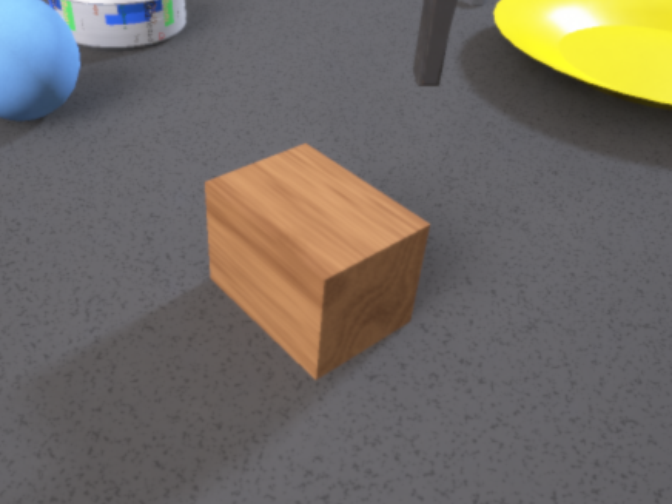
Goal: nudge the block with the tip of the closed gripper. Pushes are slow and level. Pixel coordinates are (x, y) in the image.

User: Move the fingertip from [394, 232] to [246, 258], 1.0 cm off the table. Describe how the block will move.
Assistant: It slides, and turns counterclockwise by about 50° (seen from above).
